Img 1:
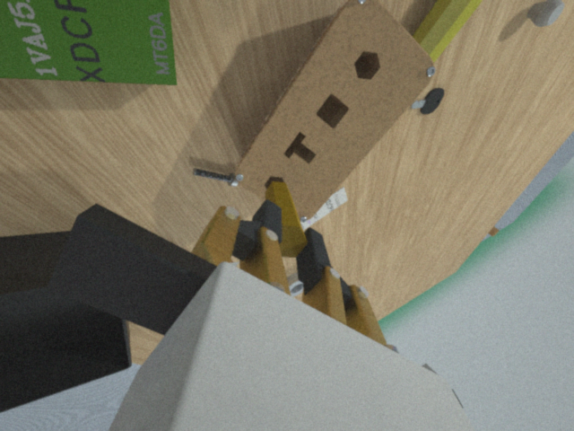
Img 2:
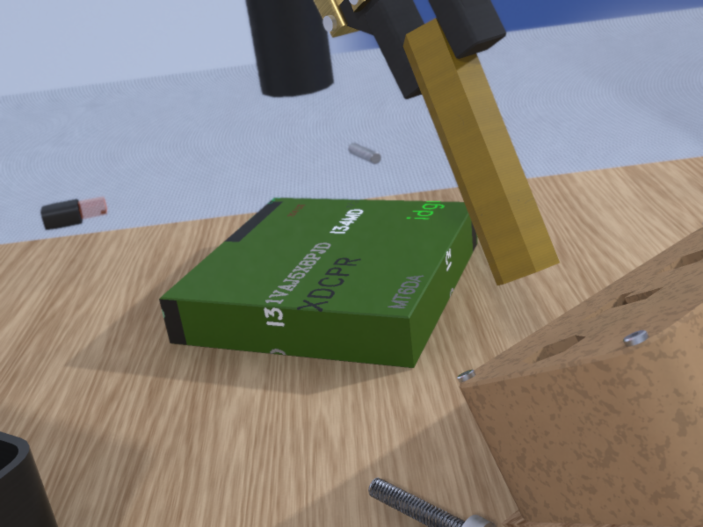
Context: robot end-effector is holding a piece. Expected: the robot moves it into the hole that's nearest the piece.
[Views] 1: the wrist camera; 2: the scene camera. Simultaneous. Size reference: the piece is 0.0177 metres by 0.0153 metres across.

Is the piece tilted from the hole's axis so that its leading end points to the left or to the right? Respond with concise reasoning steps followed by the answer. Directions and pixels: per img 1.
Leading end at (277, 192)
50 mm back along its center line: (284, 223)
If it were straight, that would be at (277, 230)
The difference has a component of 6.2 px to the right
At about 1.99 px/mm, that's 6.2 / 1.99 = 3.1 mm
Its tail end leans asin(3.1 / 50) = 4° that way, so its leading end points to the left
Final answer: Left
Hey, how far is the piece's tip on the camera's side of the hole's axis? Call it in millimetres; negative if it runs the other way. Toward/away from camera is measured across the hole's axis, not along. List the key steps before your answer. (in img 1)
Img 1: leading end at (277, 192), hole at (275, 186)
Img 2: leading end at (527, 274), hole at (553, 349)
Let g be the gap along the axis, d the offset away from img 1's camera, and s the offset to the right in img 1
s ≈ 1.9 mm
In img 1 it looks 4.1 mm out along the axis: 0.35 g + 0.94 d - 0.01 s = 4.1
In img 2 it looks 19.9 mm out along the axis: 0.98 g - 0.17 d - 0.04 s = 19.9
Solving: g = 19.9 mm, d = -3.0 mm
Final answer: 3.0
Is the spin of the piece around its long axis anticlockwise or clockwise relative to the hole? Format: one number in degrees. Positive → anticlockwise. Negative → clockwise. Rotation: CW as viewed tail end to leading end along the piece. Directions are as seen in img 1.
0
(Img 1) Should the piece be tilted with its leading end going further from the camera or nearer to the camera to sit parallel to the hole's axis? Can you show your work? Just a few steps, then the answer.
If it were straight, the piece would be seen about 22° from end-on
It's seen about 18° from end-on
Its tail end leans 22 - 18 = 4° nearer to the camera, so its leading end points further from the camera
Final answer: Nearer
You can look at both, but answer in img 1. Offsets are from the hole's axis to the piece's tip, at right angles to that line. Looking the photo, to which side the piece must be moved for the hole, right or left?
Left
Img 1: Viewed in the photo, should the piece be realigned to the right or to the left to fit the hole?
Left
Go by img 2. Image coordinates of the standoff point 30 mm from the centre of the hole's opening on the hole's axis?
(501, 243)
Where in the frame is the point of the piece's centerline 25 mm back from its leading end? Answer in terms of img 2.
(492, 184)
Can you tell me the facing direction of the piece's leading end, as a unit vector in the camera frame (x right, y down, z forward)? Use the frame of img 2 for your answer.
[0.35, 0.93, -0.06]
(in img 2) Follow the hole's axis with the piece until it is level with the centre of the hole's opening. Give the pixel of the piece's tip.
(561, 343)
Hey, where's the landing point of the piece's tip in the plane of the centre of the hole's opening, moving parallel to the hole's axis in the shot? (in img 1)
(278, 182)
